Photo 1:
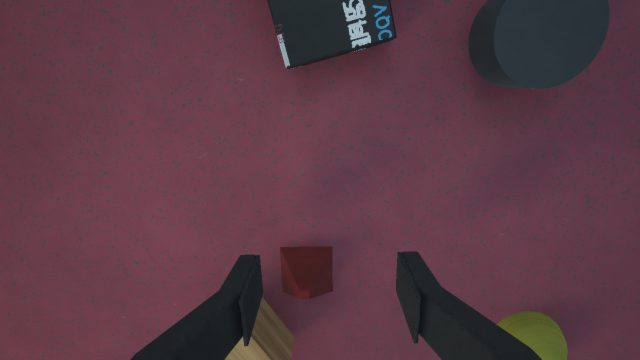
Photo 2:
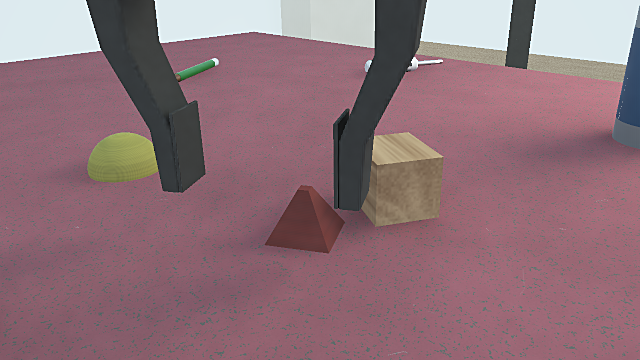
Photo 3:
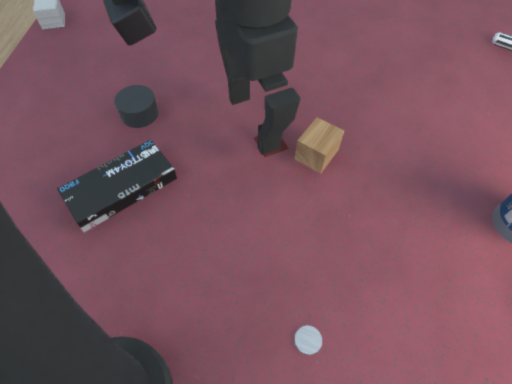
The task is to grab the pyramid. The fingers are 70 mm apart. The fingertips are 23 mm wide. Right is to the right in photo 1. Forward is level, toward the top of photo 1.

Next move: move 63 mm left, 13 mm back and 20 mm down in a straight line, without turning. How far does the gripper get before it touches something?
About 45 mm
